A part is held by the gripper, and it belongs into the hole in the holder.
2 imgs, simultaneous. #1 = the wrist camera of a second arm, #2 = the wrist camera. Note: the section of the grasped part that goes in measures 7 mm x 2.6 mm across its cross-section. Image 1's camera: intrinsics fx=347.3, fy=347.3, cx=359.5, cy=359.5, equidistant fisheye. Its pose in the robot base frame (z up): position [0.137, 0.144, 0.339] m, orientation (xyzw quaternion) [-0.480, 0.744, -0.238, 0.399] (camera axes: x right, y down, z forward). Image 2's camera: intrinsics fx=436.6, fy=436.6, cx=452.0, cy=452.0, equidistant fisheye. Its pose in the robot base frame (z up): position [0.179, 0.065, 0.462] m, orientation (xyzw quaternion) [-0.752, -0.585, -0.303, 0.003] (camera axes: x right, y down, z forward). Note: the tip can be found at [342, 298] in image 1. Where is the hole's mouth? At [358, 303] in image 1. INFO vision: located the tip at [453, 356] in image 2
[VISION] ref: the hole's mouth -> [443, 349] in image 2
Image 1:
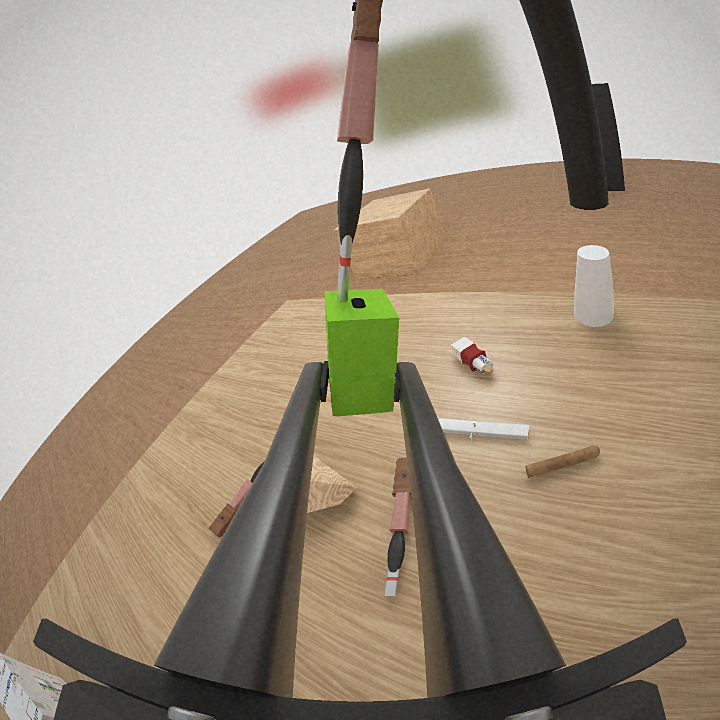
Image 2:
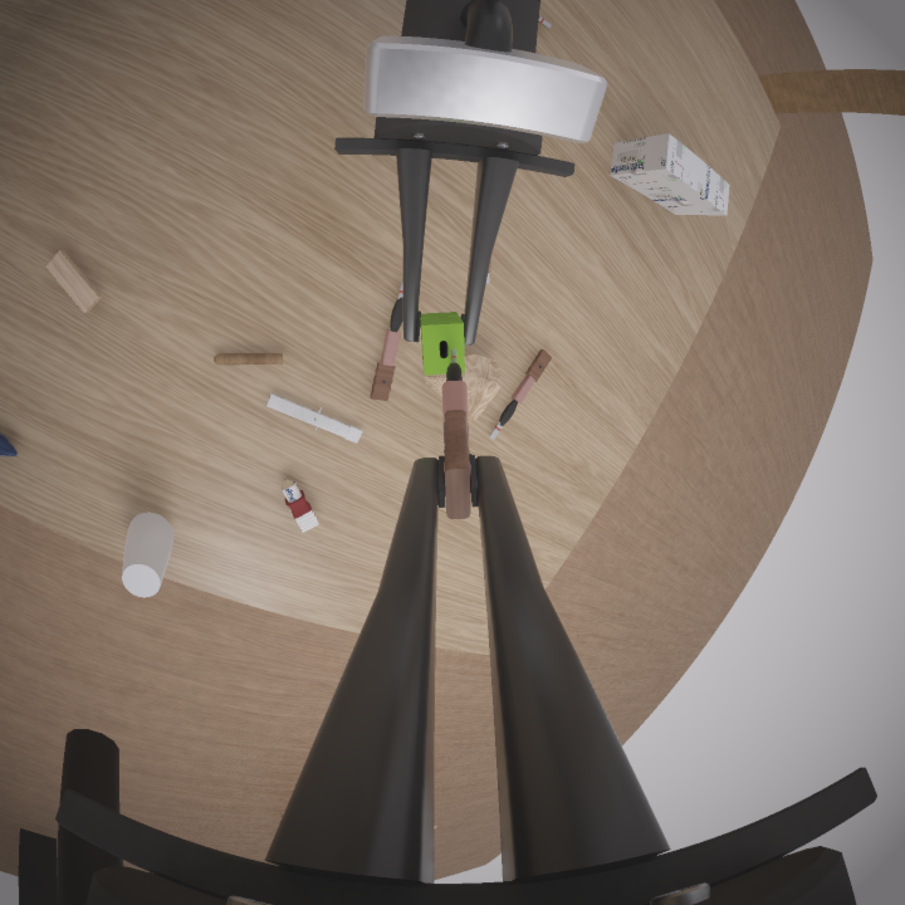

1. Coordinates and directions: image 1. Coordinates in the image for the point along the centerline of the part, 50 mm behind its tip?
[356, 114]
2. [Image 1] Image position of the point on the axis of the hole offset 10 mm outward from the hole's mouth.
[358, 267]
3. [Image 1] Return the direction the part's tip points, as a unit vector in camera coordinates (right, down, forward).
[-0.08, 0.88, 0.46]
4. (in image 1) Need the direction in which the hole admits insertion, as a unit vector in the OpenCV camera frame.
[0.00, 0.86, 0.51]
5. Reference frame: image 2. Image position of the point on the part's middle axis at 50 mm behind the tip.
[455, 405]
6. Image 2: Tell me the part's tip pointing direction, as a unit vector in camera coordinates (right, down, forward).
[-0.01, -0.51, 0.86]
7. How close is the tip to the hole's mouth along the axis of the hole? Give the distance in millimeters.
0.4 mm
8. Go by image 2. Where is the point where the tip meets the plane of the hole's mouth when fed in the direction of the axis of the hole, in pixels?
[453, 356]
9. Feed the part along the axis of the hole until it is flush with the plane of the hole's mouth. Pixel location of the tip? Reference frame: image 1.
[342, 299]
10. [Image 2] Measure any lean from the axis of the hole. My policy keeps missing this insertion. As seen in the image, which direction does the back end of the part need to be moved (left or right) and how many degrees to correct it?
Right, 5.6 degrees
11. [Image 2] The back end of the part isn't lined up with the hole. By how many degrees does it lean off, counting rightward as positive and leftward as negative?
-5.6°
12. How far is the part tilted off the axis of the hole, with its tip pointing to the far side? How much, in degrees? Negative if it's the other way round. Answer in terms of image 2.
-1.1
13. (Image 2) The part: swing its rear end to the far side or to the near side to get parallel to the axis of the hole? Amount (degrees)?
near side, 1.1°
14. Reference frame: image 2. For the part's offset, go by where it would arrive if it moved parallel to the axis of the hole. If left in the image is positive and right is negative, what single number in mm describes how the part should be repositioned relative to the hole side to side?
+3.1 mm
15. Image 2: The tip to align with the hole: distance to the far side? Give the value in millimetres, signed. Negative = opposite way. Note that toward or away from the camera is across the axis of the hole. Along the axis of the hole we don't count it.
-4.1
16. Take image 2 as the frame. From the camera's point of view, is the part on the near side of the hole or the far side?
The far side.
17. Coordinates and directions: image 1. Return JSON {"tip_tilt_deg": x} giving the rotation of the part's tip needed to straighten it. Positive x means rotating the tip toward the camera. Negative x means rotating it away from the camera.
{"tip_tilt_deg": -3.0}
